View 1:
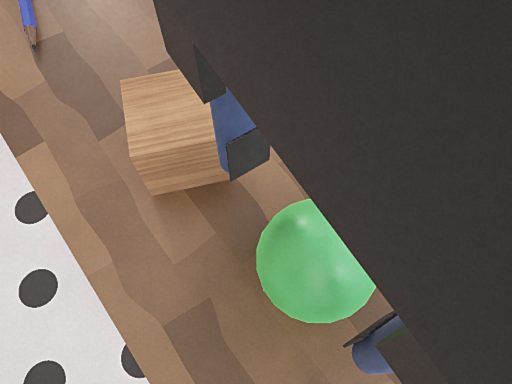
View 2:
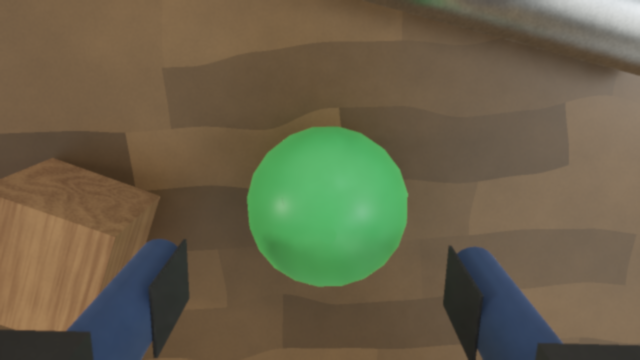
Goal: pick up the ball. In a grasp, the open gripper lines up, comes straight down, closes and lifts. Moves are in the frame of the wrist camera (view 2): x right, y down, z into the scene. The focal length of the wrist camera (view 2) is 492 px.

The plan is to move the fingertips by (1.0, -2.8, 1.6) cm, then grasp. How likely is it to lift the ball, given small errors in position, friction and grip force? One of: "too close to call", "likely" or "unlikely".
too close to call

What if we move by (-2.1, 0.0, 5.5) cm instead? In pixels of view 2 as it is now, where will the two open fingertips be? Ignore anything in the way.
(172, 243) and (355, 248)

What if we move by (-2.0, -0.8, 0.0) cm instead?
(118, 238) and (375, 245)

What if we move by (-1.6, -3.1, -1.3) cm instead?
(111, 154) and (395, 161)

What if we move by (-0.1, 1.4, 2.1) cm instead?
(202, 299) and (426, 304)

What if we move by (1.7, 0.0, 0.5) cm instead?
(252, 266) and (501, 272)
